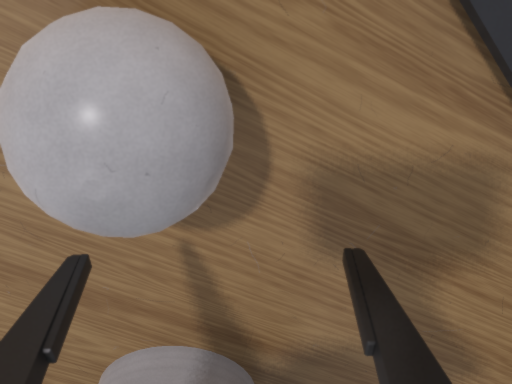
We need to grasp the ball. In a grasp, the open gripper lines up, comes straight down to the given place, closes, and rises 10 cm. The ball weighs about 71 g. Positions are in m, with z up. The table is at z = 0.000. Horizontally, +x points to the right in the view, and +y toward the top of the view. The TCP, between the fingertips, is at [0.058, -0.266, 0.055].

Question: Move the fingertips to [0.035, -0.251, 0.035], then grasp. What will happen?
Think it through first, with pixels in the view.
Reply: Open fingertips: [16, 172] and [255, 166]
Their height above the table: 0.035 m
Way in: clear.
The fingers overlap it by 0.024 m from their tips.
Width at the pads: 0.055 m
Once gripped, the pads press on it about 20° from head-on.
Weight: about 71 g
Center of mass: [122, 126], 0.011 m horizontally from the middle of where it's gripped
The pads can hold that.
Answer: It's held firmly, and lifts cleanly.
